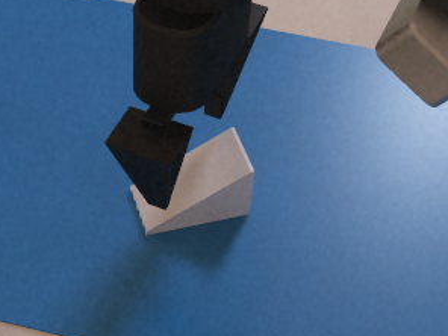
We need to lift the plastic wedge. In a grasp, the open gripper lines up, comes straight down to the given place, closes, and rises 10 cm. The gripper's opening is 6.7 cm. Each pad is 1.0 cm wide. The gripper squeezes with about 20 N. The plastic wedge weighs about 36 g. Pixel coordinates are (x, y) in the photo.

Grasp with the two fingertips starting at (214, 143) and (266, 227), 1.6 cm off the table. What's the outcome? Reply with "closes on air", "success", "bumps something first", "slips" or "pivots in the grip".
success
